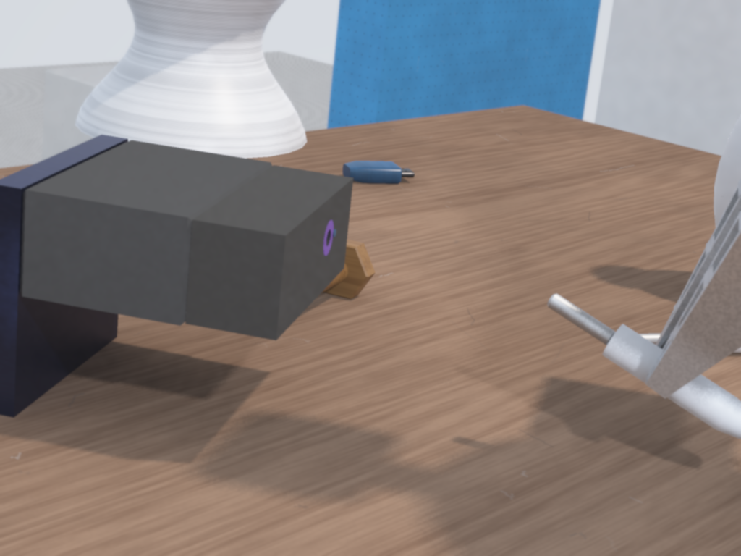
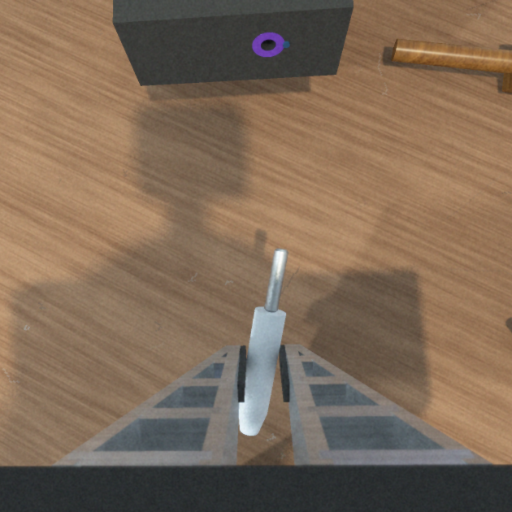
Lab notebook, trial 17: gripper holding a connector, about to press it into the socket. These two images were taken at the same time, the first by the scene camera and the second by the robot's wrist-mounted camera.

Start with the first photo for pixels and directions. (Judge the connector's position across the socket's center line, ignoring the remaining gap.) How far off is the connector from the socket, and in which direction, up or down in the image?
5.6 mm down

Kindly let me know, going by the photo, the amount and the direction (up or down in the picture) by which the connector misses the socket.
Down, 5.6 mm

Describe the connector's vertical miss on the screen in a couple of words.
Too far down

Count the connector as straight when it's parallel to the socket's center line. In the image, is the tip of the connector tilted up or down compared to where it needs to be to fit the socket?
up

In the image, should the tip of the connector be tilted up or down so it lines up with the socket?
down

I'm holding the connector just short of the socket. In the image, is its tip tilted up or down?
Up

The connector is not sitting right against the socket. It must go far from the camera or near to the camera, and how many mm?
Near to the camera, by 4.1 mm.

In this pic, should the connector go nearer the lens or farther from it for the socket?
Nearer

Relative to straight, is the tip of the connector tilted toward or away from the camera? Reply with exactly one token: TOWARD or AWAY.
AWAY

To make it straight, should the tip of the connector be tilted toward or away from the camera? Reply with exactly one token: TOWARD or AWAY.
TOWARD
